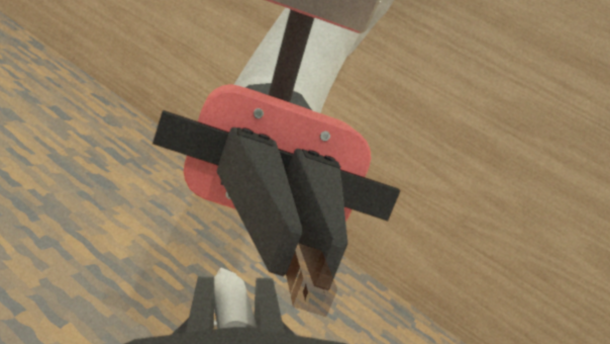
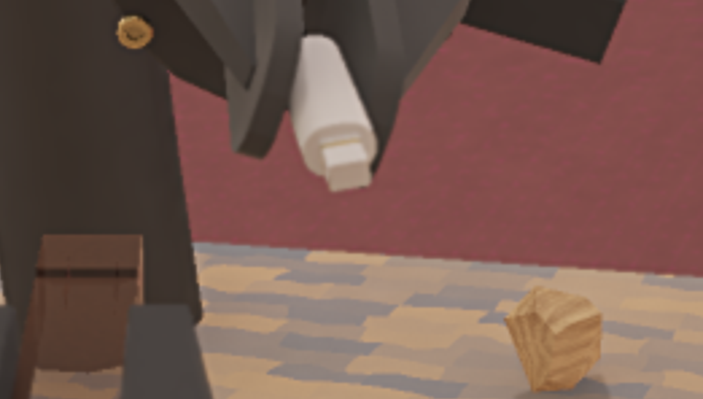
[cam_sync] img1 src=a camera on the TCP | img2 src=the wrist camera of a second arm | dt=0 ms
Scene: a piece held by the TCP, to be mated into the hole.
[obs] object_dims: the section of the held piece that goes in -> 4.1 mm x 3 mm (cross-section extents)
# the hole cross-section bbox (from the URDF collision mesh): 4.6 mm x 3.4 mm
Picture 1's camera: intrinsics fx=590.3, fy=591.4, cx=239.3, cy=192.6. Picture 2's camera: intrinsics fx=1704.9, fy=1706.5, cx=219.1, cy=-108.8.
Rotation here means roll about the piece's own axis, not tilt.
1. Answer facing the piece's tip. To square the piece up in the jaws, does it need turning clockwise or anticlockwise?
Clockwise
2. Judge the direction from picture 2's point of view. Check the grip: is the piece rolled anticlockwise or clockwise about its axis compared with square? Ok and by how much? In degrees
Anticlockwise, 25°
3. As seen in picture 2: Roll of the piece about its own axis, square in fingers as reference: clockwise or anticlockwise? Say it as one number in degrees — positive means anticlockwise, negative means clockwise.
25
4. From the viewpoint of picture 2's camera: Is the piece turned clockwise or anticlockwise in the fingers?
Anticlockwise
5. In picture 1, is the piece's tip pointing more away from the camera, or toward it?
Away
